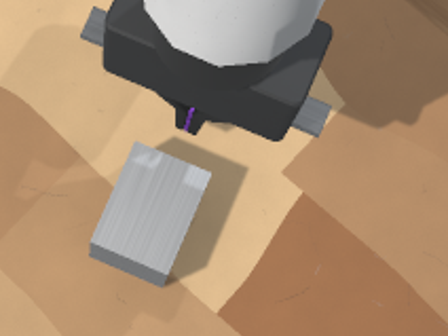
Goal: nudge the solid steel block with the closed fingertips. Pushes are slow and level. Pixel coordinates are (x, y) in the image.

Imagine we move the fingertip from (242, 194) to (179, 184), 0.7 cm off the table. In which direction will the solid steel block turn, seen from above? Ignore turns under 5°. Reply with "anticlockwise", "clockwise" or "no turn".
anticlockwise
